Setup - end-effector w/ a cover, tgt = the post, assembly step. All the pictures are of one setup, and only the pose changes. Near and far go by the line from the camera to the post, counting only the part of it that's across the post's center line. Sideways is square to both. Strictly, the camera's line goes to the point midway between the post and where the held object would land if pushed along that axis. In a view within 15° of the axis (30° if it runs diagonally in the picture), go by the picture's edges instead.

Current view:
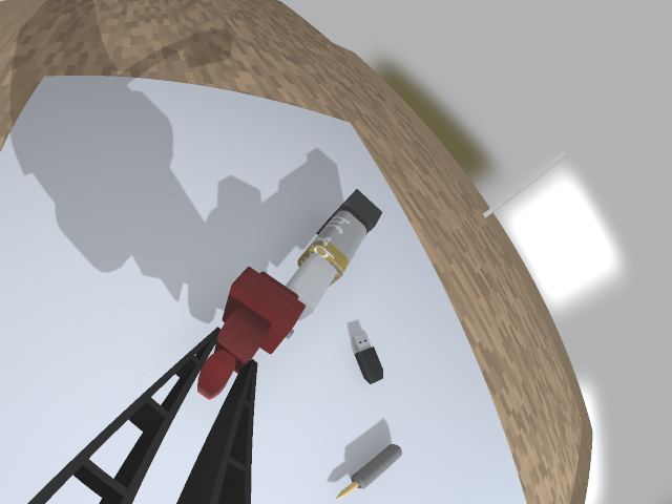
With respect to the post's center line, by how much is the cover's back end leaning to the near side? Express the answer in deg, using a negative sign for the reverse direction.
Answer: +1
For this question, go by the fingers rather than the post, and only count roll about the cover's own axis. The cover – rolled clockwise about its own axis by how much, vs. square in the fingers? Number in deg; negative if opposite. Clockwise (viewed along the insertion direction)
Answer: -18
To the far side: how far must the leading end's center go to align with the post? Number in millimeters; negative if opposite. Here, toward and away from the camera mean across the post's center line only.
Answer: 0
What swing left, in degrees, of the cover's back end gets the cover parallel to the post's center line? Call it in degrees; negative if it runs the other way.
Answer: +1
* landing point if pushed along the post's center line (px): (276, 292)
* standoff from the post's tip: 2 mm

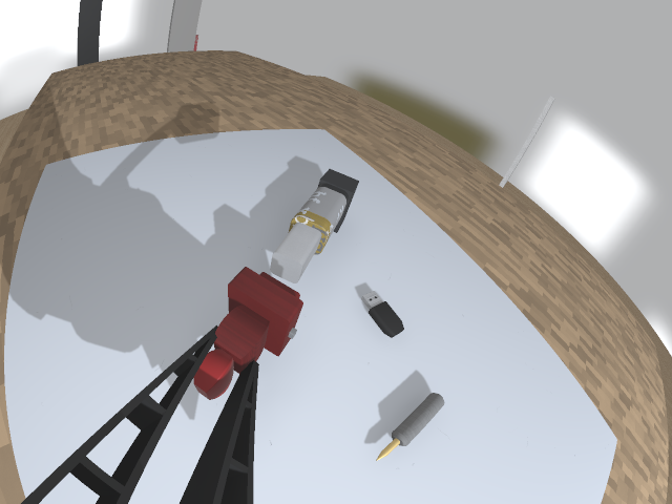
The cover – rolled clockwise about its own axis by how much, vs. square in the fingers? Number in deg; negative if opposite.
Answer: -27
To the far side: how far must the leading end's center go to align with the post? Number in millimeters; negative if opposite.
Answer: +3
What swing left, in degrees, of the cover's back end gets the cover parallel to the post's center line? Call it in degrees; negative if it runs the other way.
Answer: -6
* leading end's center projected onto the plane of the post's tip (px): (293, 269)
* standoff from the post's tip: 21 mm

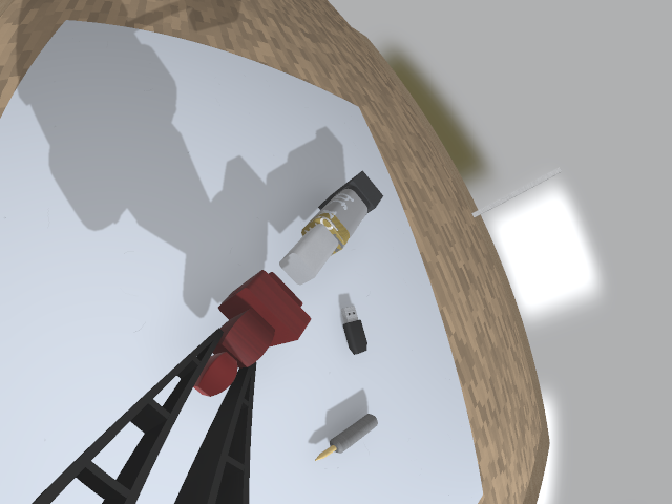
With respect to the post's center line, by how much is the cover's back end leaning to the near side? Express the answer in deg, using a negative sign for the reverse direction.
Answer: 0
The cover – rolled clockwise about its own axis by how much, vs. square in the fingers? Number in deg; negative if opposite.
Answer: 0
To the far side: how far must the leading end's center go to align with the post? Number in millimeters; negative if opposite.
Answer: 0
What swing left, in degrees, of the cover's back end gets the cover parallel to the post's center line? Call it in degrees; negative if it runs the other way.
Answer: 0
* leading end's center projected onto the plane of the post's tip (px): (296, 269)
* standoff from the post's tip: 22 mm

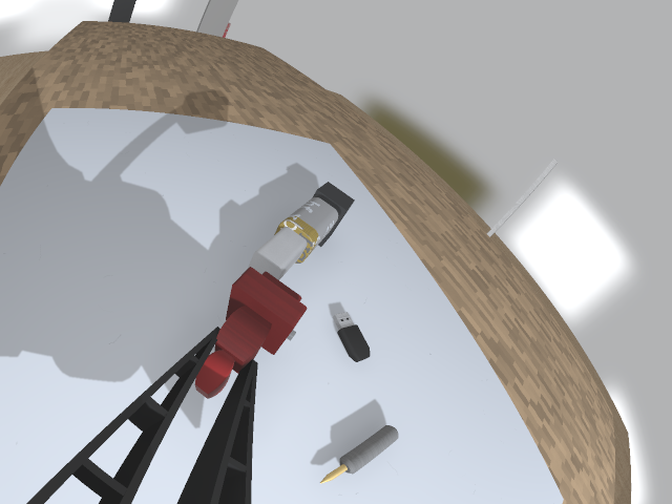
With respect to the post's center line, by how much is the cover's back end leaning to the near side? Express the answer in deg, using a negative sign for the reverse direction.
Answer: -8
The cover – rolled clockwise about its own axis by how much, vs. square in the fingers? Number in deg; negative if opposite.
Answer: -19
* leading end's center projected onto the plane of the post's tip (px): (287, 284)
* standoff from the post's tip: 10 mm

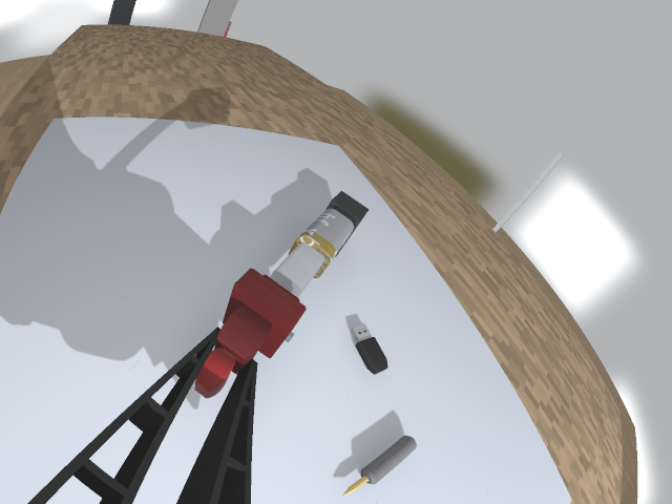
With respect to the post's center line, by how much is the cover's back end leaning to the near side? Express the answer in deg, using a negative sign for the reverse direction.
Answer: 0
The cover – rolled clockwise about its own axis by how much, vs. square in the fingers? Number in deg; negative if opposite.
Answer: -19
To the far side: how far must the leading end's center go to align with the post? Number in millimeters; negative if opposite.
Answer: 0
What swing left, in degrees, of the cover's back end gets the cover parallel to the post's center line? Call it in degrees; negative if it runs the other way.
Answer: 0
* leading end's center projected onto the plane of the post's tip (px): (283, 289)
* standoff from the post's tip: 8 mm
